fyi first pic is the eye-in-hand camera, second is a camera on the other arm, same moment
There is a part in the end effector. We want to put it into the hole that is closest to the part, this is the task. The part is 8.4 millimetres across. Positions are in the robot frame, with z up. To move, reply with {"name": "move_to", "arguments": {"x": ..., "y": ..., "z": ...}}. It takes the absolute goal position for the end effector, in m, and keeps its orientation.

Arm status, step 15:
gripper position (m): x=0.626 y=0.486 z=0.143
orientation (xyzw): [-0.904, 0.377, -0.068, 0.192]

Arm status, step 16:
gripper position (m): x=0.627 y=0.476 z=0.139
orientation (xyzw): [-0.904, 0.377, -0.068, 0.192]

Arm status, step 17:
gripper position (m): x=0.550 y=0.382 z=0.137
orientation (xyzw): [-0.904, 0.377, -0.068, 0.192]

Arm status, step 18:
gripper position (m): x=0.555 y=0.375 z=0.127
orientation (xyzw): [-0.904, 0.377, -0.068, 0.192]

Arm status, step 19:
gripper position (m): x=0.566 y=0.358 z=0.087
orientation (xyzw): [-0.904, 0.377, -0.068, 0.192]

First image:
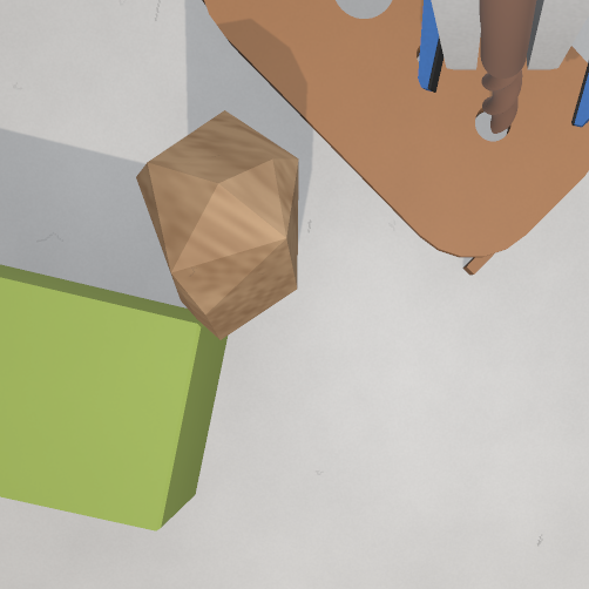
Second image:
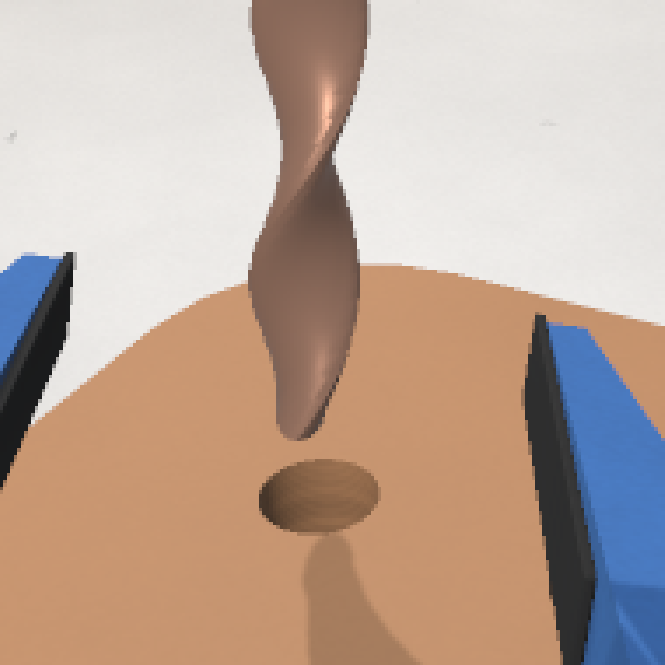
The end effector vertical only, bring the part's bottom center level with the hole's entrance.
{"name": "move_to", "arguments": {"x": 0.566, "y": 0.358, "z": 0.079}}
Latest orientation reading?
[-0.904, 0.377, -0.068, 0.192]
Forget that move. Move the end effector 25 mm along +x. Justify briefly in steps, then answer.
Now at x=0.566 y=0.358 z=0.087
Move by x=0.025 y=0.000 z=0.000
x: 0.566 + 0.025 = 0.591
y: 0.358 + 0.000 = 0.358
z: 0.087 + 0.000 = 0.087
Answer: {"name": "move_to", "arguments": {"x": 0.591, "y": 0.358, "z": 0.087}}
